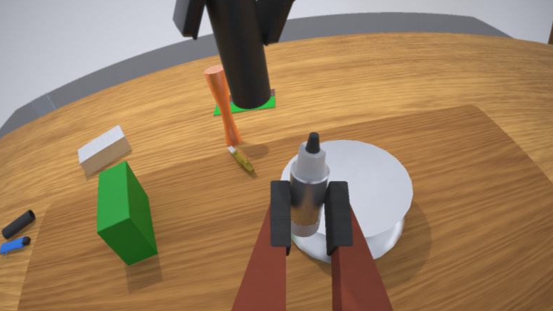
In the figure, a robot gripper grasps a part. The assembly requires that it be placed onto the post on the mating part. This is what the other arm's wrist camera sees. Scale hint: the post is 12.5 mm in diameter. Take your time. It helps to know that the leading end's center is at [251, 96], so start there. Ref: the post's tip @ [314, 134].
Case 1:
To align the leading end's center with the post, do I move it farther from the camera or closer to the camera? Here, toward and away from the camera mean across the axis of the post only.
Closer

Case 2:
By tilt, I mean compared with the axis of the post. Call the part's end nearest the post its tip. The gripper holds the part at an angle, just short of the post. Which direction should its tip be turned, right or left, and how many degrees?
Left, 6.0 degrees

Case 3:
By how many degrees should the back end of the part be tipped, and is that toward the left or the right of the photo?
6.0°, toward the right.

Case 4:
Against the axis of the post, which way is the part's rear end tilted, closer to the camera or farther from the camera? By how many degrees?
Closer, 11.3°
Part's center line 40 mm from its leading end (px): [232, 9]
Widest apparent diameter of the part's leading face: 40 px
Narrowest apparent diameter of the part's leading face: 24 px
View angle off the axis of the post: 54.2°
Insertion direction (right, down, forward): [0.01, 0.66, 0.75]
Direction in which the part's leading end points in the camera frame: [0.12, 0.50, 0.86]
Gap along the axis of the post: 8.7 mm
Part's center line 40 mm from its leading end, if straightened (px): [247, 2]
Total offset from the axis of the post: 29.4 mm
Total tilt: 12.7°
